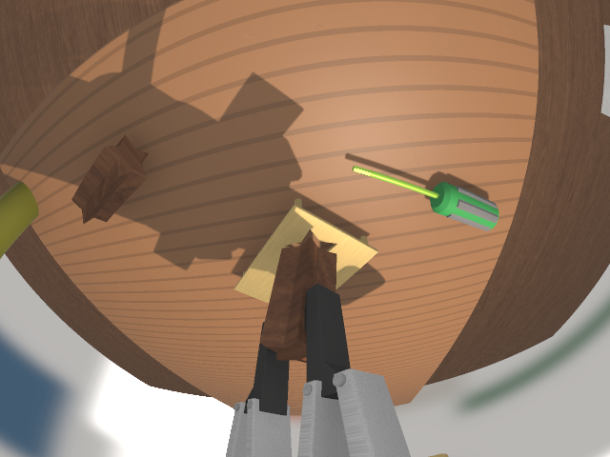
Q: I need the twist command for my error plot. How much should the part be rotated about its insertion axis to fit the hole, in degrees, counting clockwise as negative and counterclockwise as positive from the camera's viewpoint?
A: 6°
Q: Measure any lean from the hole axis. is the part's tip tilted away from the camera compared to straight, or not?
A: no
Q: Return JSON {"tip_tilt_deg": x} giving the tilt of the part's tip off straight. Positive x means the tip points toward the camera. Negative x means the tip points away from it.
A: {"tip_tilt_deg": 3}
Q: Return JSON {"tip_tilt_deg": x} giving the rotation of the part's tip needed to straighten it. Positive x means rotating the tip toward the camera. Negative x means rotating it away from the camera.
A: {"tip_tilt_deg": -3}
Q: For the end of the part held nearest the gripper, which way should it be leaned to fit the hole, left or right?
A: right
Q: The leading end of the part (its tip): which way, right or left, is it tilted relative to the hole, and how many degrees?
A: Right, 6°
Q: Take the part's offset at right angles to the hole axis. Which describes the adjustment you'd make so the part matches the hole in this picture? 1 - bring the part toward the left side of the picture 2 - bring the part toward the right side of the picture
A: 2
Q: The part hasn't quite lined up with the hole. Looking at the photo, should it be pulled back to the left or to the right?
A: It should be pulled back to the right.
